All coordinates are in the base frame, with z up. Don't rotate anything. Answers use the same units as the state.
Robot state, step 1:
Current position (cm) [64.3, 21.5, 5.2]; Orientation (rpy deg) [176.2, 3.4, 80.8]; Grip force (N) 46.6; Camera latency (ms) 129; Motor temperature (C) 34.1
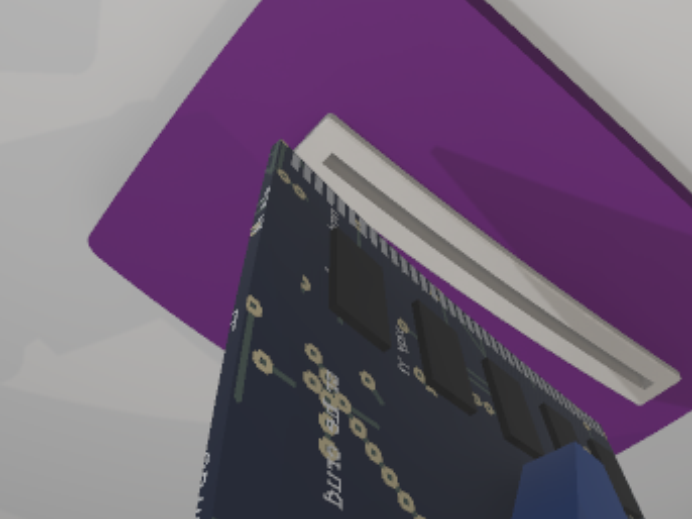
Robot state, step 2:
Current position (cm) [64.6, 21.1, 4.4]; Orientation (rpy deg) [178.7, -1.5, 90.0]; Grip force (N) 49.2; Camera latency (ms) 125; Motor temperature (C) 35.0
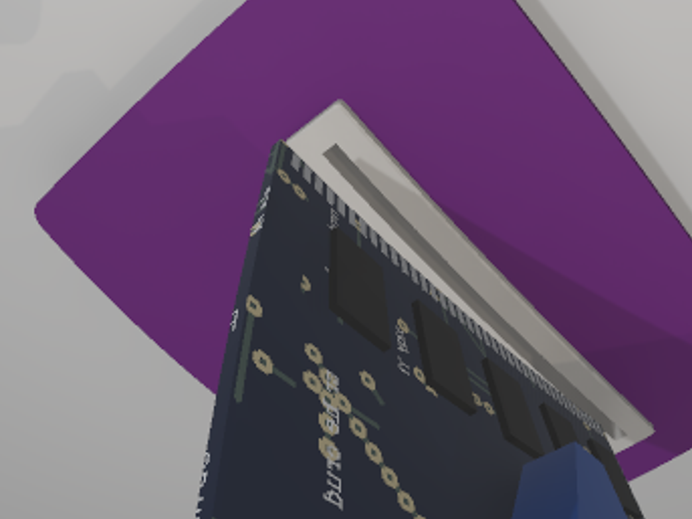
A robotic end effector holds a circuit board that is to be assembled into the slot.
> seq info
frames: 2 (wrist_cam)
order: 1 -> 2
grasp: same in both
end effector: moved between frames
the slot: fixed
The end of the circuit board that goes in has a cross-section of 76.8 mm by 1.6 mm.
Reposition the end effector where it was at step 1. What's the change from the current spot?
[-0.3, 0.4, 0.8]
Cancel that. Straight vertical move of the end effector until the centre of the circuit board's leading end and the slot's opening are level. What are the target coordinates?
[64.6, 21.1, 3.9]
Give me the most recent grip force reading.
49.2 N
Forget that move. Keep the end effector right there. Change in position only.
[0.0, 0.0, 0.0]
